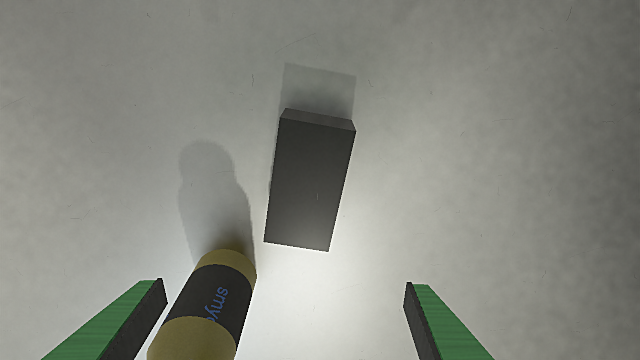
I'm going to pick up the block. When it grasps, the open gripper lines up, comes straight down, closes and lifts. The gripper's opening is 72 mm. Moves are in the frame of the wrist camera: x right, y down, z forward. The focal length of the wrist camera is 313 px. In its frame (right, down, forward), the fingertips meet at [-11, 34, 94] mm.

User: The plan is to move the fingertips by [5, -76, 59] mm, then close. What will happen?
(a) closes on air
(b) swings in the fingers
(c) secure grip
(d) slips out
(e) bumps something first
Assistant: a

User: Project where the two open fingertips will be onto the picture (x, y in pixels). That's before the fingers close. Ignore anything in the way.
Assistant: [234, 93] and [381, 95]

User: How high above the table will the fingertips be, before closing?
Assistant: 6 mm

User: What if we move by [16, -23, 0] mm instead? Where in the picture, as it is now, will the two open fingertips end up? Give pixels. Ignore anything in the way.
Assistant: [218, 215] and [456, 218]

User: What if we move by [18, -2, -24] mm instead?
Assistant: [192, 319] and [511, 323]

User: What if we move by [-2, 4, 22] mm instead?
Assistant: [190, 280] and [383, 283]

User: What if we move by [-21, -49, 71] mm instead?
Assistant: [191, 150] and [327, 152]
